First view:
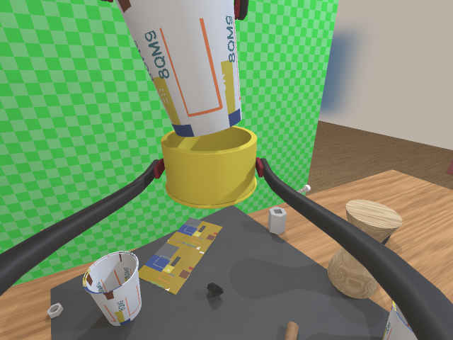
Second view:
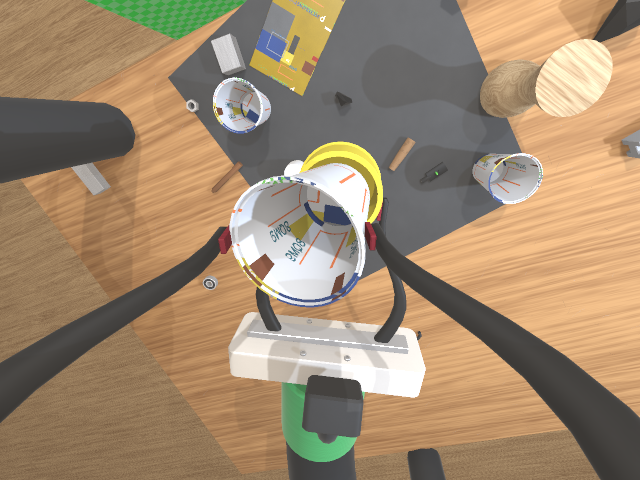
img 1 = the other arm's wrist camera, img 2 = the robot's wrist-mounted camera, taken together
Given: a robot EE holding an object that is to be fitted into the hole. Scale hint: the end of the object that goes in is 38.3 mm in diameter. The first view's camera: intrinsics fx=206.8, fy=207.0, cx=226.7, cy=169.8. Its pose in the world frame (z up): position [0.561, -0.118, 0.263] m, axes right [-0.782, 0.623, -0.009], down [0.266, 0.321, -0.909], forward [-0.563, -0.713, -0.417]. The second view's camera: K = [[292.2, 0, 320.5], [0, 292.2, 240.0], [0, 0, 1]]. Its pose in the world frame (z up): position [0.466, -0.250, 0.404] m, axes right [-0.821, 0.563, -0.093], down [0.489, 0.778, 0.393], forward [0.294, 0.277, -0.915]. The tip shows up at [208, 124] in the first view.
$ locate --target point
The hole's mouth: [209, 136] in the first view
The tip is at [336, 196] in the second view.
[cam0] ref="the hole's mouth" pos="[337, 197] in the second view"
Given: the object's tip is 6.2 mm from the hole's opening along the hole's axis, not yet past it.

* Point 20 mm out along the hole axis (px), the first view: [207, 99]
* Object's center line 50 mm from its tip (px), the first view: [182, 19]
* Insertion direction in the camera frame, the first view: [0.01, 0.89, 0.45]
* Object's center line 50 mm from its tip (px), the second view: [308, 229]
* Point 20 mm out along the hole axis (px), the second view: [336, 208]
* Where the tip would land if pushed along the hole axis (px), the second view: [337, 193]
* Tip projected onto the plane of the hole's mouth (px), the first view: [209, 134]

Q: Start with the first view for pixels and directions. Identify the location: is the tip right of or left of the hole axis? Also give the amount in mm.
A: Left, 0.1 mm

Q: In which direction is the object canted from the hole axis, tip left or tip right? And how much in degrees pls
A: Right, 12°

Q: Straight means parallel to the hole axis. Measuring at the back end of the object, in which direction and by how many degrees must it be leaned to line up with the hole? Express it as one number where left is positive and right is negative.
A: -12°

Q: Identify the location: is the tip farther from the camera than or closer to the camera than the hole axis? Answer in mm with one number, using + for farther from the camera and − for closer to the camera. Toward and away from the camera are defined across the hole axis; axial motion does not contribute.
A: 2.3

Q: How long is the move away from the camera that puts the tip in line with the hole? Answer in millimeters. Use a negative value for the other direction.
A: -2.3

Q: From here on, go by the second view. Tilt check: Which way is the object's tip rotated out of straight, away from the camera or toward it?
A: The tip is rotated 2° toward the camera.

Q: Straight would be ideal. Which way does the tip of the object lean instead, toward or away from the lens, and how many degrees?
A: Toward the lens, 2°
